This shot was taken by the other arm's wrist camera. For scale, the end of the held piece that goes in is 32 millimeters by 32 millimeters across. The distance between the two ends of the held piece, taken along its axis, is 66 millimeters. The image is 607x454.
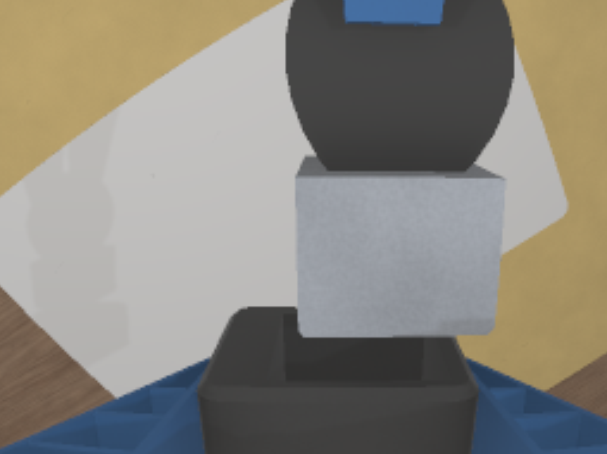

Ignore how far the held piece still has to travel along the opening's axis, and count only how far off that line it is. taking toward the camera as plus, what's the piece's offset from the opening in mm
+5.4 mm

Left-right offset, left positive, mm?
-6.0 mm

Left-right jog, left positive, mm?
6.0 mm

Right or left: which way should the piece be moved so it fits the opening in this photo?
left
